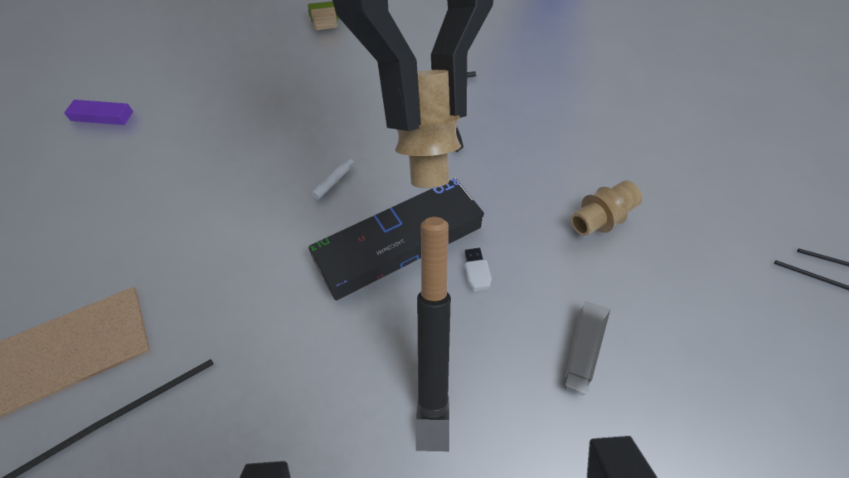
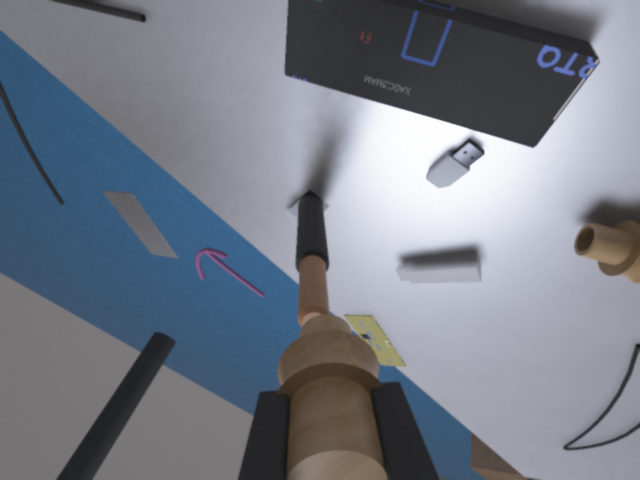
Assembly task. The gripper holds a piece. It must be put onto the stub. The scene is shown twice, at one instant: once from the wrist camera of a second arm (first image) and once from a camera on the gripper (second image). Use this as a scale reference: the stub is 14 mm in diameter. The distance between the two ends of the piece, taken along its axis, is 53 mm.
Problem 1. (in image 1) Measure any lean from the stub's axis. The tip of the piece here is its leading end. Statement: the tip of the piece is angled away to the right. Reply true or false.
true
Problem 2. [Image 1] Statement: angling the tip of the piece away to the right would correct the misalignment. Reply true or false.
false
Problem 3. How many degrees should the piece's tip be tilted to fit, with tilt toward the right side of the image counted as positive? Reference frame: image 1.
-4°
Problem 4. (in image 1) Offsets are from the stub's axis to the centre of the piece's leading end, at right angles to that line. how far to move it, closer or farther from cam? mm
closer, 9.0 mm
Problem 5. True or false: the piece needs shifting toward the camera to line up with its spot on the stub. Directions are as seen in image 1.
True
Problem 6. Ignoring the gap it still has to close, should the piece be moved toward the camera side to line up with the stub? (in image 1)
Yes
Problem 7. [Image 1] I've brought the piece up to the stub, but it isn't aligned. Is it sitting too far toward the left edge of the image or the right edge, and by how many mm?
The left edge, 2.5 mm
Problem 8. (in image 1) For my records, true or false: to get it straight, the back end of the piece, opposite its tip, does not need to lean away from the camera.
True
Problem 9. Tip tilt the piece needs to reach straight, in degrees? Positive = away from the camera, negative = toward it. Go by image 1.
+4°
